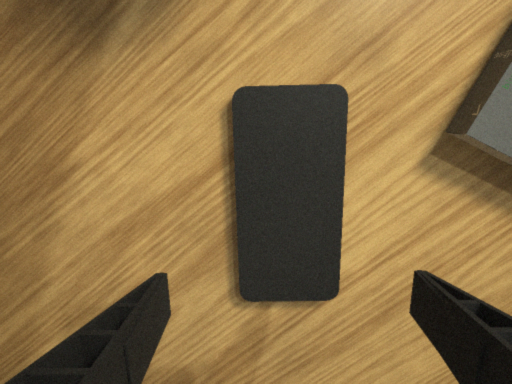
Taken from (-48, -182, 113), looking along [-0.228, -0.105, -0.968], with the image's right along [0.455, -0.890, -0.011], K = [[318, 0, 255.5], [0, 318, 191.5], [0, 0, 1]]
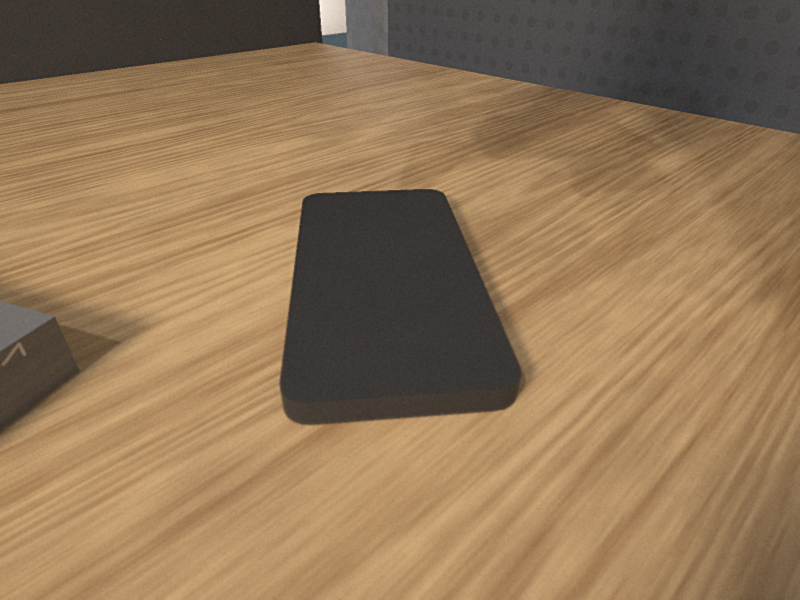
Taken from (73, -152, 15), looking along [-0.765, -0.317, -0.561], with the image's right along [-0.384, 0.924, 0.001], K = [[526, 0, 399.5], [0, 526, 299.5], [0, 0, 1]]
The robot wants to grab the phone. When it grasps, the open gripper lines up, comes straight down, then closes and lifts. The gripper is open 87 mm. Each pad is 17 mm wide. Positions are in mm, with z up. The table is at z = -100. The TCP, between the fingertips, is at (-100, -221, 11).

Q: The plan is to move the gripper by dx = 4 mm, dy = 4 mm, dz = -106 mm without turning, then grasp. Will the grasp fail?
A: Yes
